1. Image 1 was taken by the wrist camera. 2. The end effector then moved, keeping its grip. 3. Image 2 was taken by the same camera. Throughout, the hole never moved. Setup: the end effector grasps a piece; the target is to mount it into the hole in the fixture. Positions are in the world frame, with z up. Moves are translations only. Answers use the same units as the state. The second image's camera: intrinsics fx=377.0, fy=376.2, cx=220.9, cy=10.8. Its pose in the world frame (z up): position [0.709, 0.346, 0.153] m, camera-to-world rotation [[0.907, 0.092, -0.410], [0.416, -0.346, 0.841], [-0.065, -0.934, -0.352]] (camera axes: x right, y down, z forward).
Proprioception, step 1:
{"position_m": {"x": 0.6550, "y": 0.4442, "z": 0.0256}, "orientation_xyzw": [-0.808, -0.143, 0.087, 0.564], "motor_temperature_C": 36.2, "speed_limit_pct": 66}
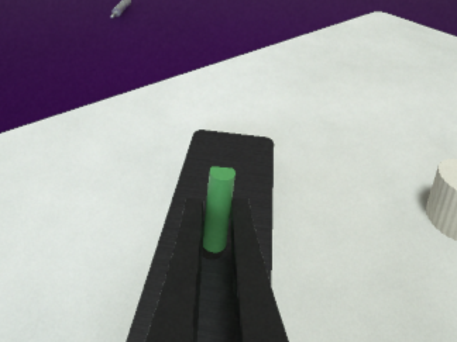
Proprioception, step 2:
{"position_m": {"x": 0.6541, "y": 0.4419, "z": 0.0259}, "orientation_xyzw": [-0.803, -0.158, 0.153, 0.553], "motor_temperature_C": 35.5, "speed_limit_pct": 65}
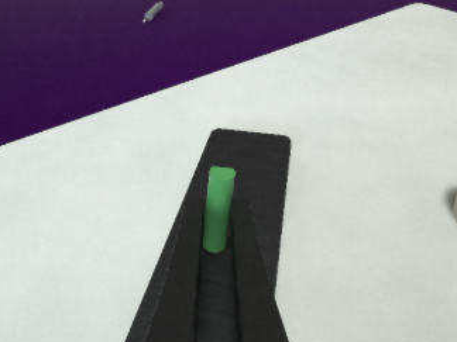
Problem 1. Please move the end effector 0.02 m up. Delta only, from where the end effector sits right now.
{"x": 0.0000, "y": 0.0000, "z": 0.0200}
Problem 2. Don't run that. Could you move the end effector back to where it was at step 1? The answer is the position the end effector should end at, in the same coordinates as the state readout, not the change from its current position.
{"x": 0.6550, "y": 0.4442, "z": 0.0256}
